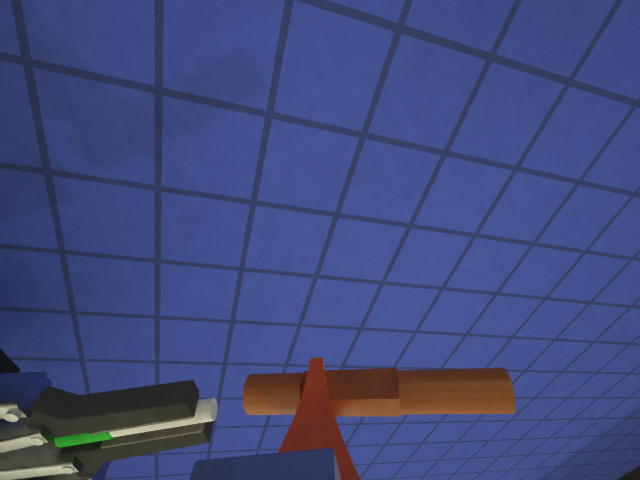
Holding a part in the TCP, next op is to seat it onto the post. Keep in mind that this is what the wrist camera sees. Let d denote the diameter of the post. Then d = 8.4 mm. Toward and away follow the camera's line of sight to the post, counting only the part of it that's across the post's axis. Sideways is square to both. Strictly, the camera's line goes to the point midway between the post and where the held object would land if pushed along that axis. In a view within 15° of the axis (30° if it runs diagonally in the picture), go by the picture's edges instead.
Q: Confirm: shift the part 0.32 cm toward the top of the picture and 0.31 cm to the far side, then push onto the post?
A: No. That move goes the wrong way. Tilt the part's tail end 8 degrees toward the top of the picture and 6 degrees to the far side, pivoting on its leading end. Move the part 0.32 cm toward the bottom of the picture and 0.31 cm to the far side. Then push it straight on.
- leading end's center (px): (249,393)
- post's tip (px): (213,408)
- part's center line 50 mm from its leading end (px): (379,392)
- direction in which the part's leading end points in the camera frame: [-0.98, 0.09, 0.17]
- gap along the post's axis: 1.55 cm
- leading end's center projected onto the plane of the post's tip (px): (210,400)
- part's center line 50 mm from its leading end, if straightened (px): (376,372)
